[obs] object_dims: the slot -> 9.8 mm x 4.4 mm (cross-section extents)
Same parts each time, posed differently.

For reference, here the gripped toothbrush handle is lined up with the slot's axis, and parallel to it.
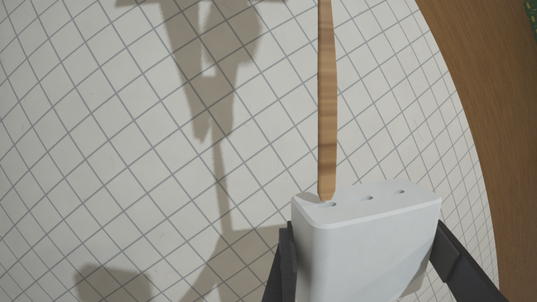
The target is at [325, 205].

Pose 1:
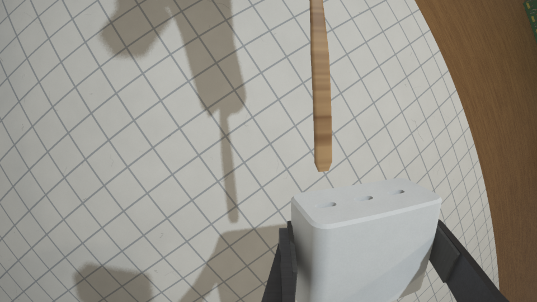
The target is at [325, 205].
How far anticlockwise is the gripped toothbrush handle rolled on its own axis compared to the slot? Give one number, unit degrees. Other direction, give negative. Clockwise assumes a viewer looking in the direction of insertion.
-5
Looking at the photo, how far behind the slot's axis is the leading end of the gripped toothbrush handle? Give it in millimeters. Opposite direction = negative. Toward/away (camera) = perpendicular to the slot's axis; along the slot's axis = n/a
10
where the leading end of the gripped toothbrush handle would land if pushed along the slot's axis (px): [322, 196]

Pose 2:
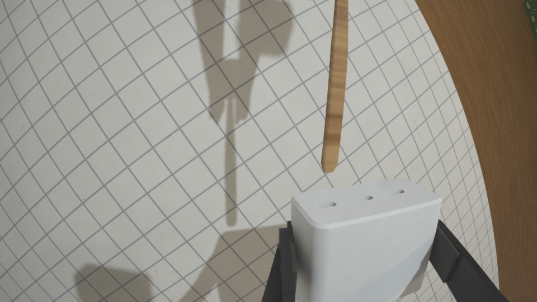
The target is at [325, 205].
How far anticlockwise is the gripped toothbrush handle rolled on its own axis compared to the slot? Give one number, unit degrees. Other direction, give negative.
10
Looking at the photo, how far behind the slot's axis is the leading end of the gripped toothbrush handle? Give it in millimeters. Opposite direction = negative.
5
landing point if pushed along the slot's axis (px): [327, 200]

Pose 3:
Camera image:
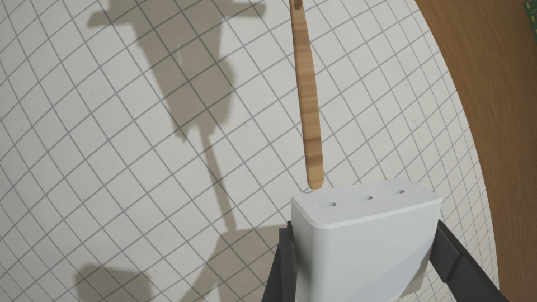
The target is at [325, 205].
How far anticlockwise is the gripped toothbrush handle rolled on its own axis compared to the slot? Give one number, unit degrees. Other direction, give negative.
0
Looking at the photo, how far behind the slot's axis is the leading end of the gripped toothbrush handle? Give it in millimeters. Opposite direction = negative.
11
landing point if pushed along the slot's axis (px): [316, 195]

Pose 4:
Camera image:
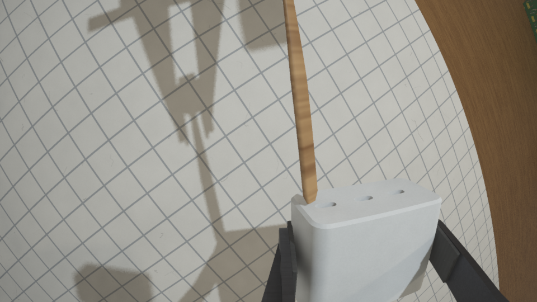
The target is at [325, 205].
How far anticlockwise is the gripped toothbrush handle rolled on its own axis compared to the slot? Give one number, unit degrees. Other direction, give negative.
30
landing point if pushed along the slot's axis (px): [311, 205]

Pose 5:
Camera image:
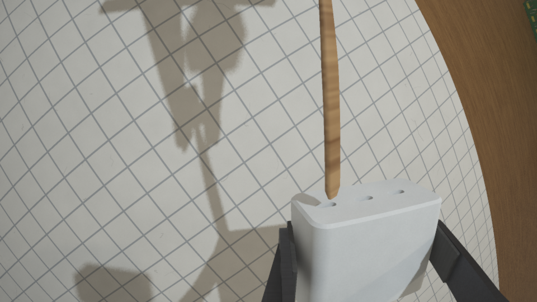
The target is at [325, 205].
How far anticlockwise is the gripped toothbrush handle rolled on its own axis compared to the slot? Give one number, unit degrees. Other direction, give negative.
28
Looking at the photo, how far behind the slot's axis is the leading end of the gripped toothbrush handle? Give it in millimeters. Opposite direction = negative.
-6
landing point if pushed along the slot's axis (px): [331, 211]

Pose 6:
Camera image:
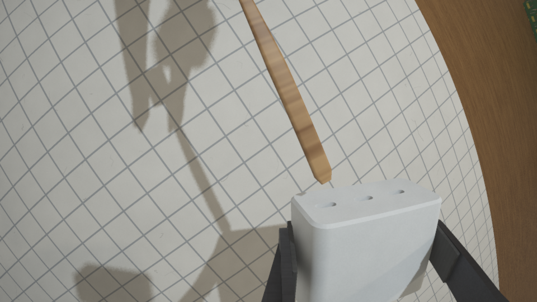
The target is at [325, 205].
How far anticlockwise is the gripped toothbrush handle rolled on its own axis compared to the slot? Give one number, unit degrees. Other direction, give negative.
2
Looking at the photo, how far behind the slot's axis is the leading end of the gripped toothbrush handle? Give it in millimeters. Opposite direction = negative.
0
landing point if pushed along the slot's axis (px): [325, 204]

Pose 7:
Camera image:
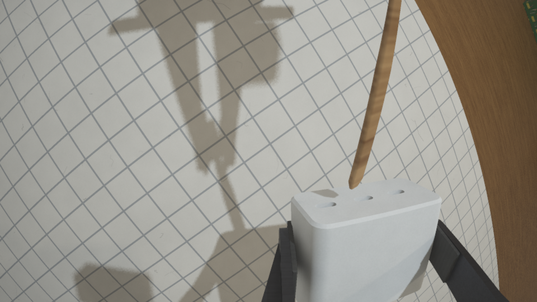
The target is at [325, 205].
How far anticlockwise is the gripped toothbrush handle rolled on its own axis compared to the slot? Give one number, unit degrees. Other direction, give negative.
23
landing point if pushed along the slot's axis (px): [352, 203]
